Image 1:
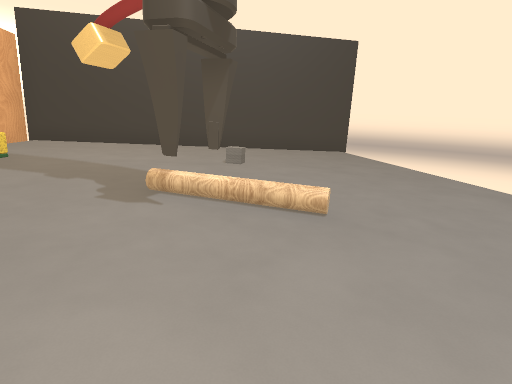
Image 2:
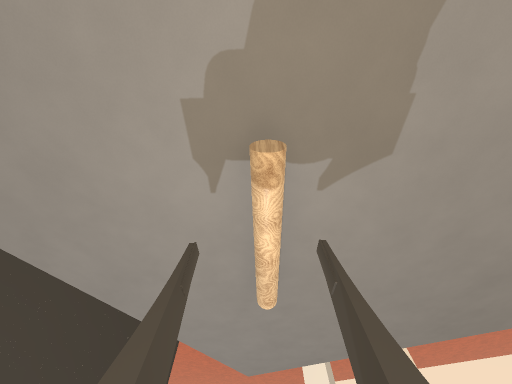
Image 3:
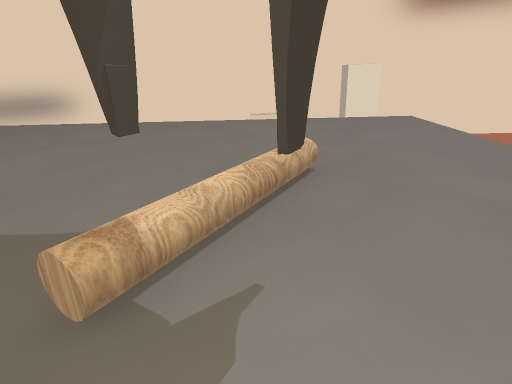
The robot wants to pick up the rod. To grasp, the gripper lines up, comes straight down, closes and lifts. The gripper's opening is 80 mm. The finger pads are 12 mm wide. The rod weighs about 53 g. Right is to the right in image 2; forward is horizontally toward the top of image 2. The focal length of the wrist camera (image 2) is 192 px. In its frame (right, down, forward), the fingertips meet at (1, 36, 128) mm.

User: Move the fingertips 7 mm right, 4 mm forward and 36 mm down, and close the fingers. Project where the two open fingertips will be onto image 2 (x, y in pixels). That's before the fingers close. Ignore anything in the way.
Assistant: (216, 208) and (314, 206)

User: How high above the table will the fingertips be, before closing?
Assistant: 11 mm

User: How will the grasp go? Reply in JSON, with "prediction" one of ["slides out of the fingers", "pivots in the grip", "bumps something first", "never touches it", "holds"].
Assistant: {"prediction": "holds"}

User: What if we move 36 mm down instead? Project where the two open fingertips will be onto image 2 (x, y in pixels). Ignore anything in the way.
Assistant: (208, 212) and (305, 210)

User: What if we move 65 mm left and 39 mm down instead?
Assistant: (131, 211) and (227, 209)

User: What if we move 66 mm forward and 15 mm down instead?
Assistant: (185, 145) and (332, 141)
